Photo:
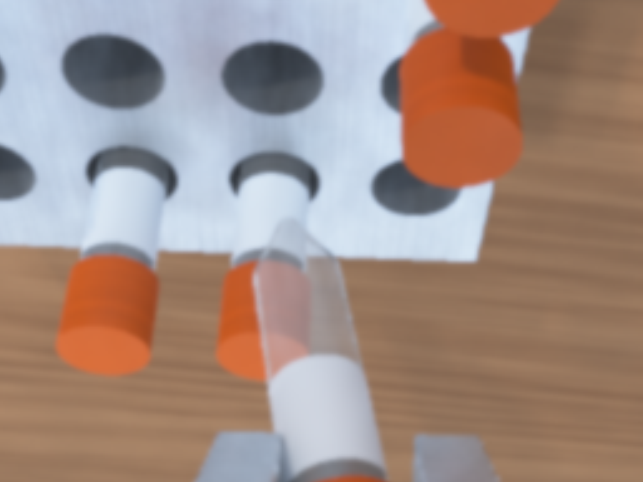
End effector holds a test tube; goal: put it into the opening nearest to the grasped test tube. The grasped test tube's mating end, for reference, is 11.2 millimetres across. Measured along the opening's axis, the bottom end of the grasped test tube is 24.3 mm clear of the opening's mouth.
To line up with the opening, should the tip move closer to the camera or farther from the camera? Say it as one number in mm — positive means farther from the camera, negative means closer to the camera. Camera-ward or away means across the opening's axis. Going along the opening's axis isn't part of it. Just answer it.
-3

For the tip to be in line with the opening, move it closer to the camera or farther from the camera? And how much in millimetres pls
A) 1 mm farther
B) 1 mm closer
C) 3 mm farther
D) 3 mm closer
D

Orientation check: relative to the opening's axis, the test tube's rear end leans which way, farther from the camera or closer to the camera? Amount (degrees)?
12 degrees closer

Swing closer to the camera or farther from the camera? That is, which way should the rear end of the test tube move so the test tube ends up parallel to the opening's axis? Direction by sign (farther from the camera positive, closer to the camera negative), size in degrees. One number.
12

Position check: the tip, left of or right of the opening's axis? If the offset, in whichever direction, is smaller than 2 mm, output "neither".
right

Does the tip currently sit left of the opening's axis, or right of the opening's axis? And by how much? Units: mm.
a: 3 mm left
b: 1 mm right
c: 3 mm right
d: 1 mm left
c

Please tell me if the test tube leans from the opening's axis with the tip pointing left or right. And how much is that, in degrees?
9 degrees left
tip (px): (287, 225)
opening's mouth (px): (272, 79)
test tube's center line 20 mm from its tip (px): (307, 331)
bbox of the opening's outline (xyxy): [221, 40, 323, 115]
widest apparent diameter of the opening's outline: 103 px
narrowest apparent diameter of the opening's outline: 74 px
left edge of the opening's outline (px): (221, 75)
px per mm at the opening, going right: 6.9
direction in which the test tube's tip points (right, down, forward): [-0.15, -0.69, 0.71]
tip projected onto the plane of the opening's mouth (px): (295, 95)
